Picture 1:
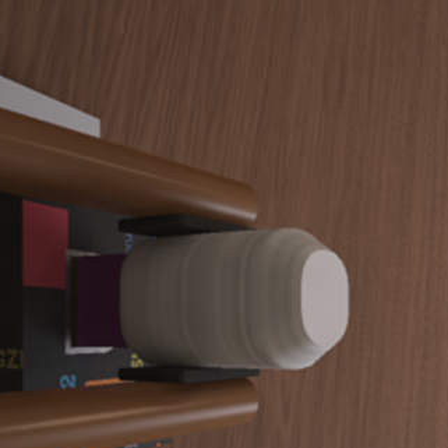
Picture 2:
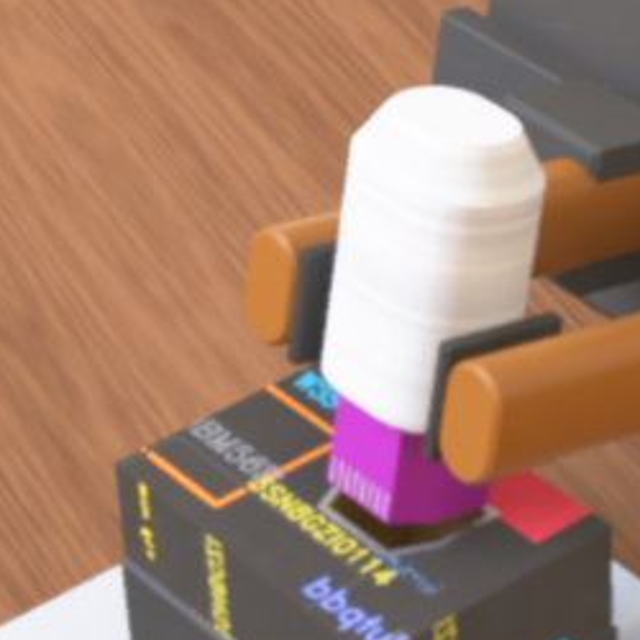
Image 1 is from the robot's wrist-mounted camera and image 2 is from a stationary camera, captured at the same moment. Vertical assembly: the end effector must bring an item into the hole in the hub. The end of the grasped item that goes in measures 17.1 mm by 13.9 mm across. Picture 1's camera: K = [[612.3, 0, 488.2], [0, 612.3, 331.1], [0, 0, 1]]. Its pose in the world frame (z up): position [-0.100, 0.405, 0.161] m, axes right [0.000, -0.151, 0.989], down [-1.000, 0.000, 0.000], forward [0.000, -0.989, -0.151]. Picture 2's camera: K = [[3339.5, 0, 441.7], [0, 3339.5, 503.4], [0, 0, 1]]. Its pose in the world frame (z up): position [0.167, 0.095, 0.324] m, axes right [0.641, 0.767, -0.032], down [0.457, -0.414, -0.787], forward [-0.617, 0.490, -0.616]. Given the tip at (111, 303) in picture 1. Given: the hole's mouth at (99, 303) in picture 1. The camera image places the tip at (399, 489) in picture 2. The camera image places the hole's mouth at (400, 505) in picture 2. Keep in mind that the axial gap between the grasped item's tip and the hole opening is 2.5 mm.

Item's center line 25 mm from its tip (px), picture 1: (207, 301)
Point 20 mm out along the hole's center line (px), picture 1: (191, 302)
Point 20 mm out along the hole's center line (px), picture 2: (394, 376)
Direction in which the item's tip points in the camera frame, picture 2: [-0.13, 0.86, 0.50]
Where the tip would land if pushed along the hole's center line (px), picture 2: (400, 505)
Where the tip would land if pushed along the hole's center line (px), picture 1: (99, 303)

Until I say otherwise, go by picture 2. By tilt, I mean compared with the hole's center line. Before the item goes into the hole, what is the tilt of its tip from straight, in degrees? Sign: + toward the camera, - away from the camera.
+8°

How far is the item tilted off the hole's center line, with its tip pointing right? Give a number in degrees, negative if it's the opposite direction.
-10

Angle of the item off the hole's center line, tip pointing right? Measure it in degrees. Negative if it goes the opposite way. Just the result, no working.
-10

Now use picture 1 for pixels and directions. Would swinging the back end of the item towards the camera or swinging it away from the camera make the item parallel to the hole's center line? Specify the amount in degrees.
12° away

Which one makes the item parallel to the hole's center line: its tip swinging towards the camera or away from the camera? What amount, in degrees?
12° towards
